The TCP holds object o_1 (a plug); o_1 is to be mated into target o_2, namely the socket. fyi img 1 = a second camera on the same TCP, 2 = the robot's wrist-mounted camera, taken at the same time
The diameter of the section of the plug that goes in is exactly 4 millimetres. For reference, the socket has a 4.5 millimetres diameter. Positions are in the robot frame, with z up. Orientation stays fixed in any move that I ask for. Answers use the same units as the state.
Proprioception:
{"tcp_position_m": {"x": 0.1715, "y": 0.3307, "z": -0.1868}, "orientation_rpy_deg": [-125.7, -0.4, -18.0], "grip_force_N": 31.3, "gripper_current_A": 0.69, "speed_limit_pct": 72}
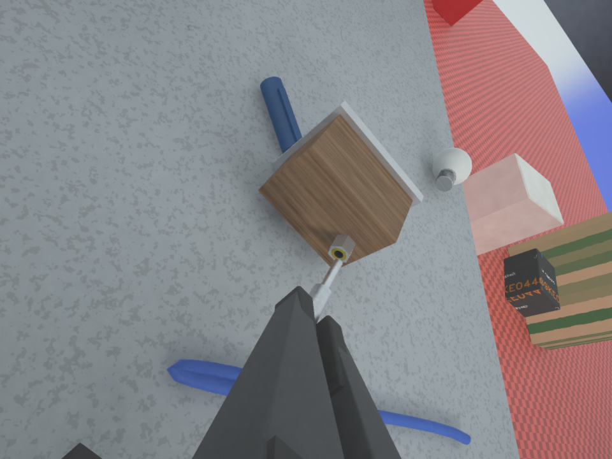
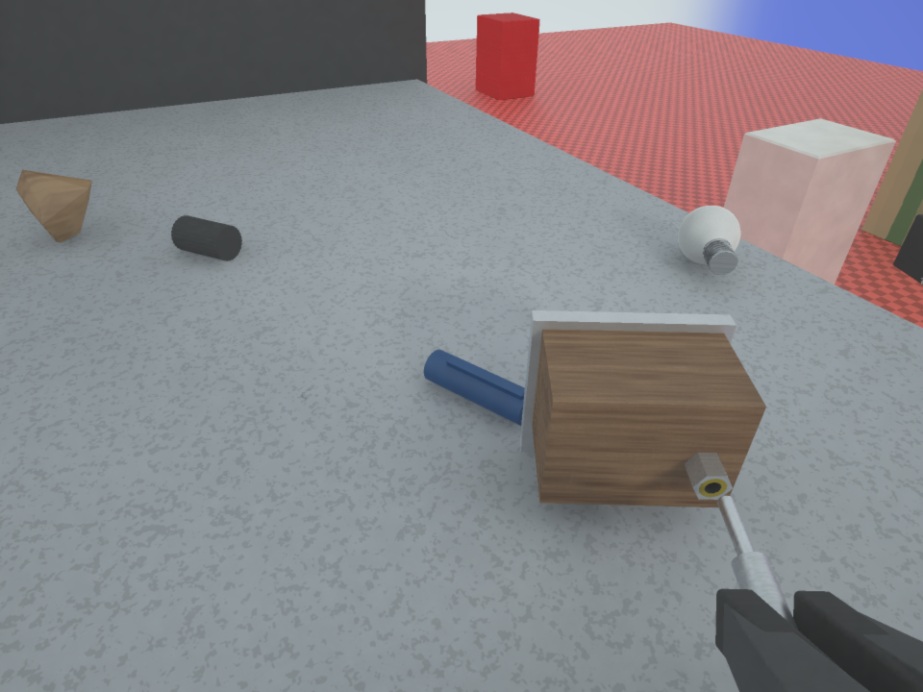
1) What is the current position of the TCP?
{"x": 0.1715, "y": 0.3307, "z": -0.1868}
